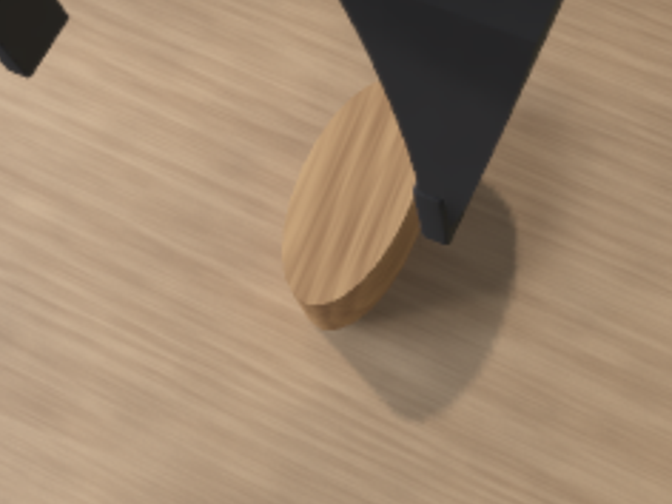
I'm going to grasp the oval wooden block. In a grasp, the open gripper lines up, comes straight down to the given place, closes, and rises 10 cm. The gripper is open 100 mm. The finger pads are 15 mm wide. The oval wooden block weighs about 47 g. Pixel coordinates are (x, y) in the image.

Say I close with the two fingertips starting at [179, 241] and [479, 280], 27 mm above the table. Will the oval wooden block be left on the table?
No.
